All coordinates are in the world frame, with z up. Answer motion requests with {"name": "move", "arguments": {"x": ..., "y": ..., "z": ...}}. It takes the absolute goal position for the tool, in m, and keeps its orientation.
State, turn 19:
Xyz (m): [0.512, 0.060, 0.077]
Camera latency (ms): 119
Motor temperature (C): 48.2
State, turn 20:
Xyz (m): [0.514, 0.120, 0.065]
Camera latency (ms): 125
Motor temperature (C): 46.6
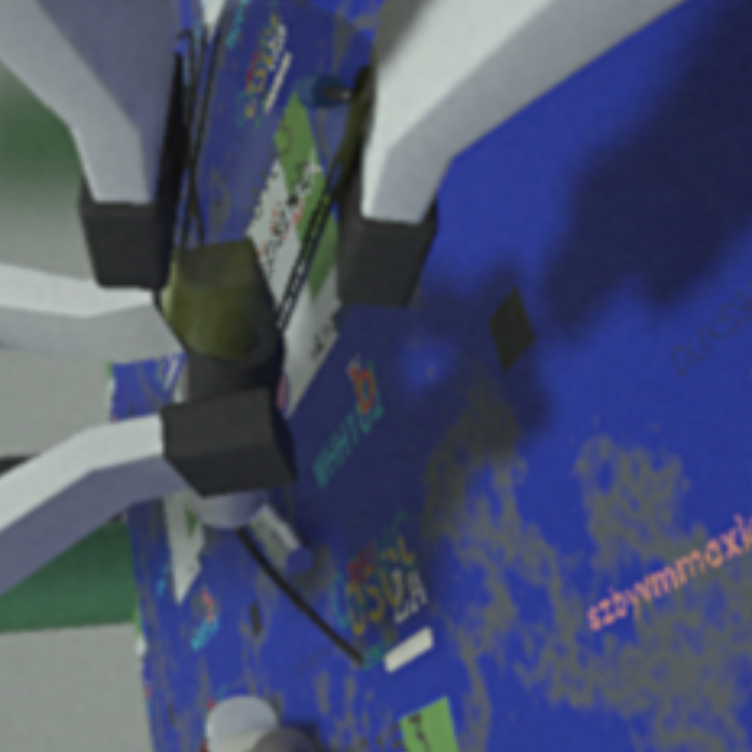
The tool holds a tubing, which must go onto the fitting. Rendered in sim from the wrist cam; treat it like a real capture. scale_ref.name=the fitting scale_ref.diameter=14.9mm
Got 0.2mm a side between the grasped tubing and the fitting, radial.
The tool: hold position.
{"name": "move", "arguments": {"x": 0.514, "y": 0.120, "z": 0.065}}

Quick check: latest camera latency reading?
125 ms

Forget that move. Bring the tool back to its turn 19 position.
{"name": "move", "arguments": {"x": 0.512, "y": 0.060, "z": 0.077}}
